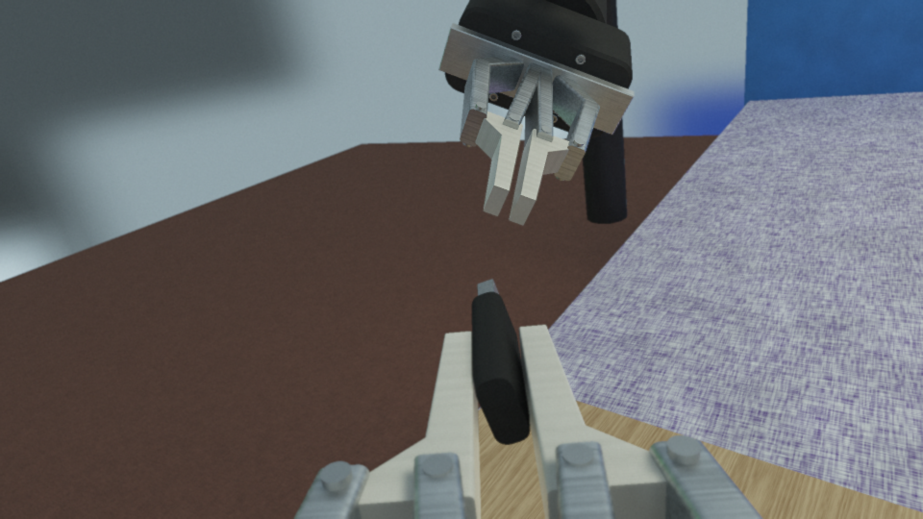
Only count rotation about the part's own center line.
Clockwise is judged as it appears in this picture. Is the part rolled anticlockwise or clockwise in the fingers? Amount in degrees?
Anticlockwise, 15 deg

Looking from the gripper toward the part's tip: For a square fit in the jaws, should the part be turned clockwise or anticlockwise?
Clockwise
